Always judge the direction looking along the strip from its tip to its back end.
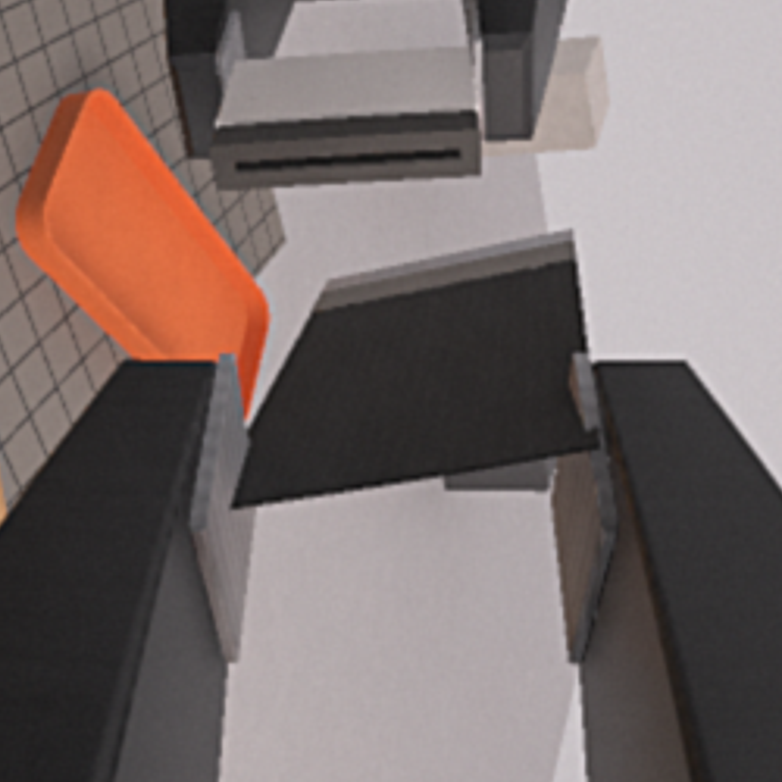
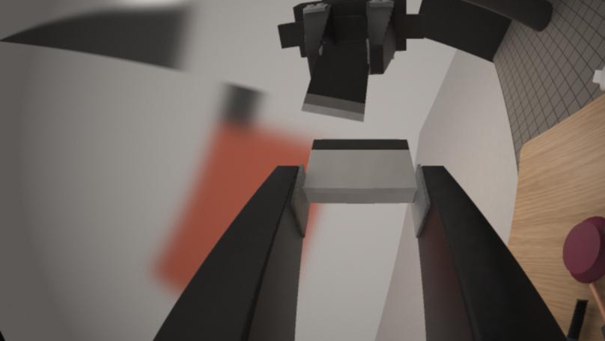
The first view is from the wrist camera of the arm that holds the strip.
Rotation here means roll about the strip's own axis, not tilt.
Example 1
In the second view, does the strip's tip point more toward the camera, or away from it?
toward

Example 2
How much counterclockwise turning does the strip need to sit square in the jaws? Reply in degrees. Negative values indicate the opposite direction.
15
